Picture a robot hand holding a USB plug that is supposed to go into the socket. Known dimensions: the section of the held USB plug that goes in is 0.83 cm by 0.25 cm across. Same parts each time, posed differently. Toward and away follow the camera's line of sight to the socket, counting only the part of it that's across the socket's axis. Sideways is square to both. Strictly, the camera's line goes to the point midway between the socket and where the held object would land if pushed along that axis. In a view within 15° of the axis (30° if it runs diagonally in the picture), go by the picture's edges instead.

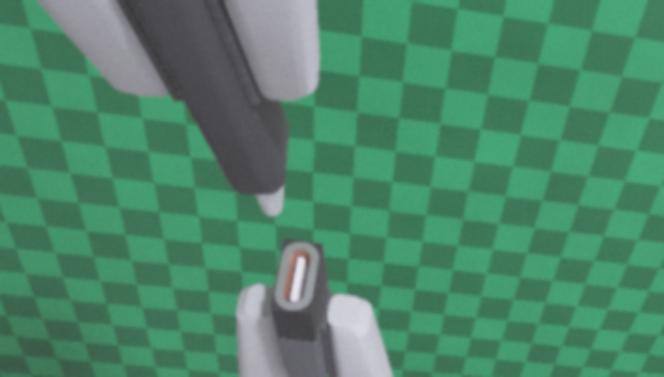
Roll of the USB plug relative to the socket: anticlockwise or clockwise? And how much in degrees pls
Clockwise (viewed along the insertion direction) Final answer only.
Anticlockwise, 4°
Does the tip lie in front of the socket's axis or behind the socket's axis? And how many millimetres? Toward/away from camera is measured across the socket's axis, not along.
Behind, 6 mm
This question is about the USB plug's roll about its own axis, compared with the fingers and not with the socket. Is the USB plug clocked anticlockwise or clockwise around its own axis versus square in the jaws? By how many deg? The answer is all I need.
0°
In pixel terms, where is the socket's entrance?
(297, 275)
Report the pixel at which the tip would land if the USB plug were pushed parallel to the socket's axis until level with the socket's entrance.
(285, 241)

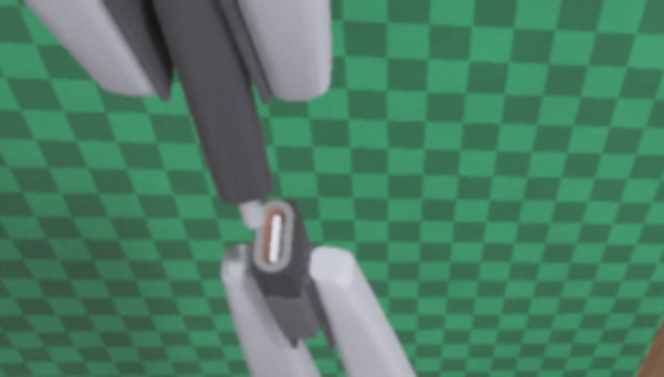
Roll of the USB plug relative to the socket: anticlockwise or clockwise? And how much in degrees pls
Anticlockwise, 20°
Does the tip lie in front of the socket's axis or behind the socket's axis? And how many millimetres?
In front, 1 mm
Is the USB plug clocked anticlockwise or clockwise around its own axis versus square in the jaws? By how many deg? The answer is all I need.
Anticlockwise, 21°
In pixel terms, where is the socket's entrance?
(273, 235)
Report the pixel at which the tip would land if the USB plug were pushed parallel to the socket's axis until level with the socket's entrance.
(266, 244)
